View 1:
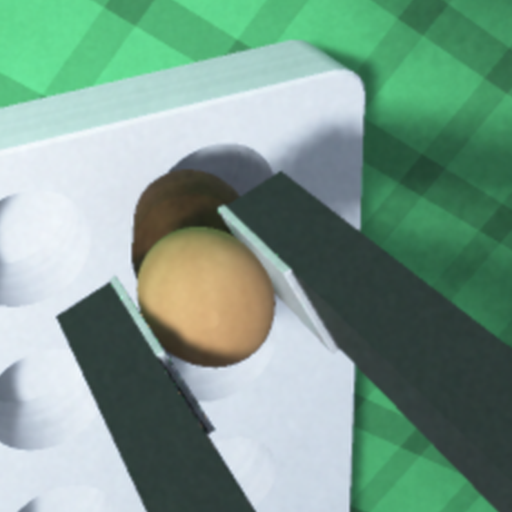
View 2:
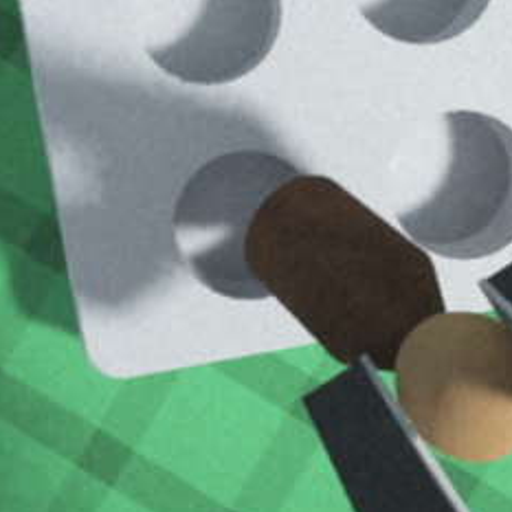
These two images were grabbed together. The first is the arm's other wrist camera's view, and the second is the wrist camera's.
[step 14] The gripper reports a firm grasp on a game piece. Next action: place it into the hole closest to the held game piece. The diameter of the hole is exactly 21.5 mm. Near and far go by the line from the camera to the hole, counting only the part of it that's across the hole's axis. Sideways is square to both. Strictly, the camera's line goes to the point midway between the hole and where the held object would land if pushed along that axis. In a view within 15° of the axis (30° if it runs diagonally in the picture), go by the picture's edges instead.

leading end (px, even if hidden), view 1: (191, 225)
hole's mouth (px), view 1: (212, 202)
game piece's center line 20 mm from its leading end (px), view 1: (198, 263)
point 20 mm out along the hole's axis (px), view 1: (286, 285)
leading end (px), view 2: (295, 228)
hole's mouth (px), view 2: (248, 225)
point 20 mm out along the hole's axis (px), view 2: (265, 259)
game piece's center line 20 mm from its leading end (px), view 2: (389, 314)
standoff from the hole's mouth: 5 mm
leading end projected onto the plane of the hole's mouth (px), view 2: (290, 222)
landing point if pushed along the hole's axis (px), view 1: (177, 207)
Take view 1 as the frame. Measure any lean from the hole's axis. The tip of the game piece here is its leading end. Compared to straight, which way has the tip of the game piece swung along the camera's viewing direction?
Away from the camera
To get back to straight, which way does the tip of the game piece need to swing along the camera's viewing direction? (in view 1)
Toward the camera
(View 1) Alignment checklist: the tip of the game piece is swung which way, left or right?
right
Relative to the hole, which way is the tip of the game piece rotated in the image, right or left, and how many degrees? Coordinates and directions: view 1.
Right, 6 degrees
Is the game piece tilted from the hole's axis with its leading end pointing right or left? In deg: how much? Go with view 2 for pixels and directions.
26° left
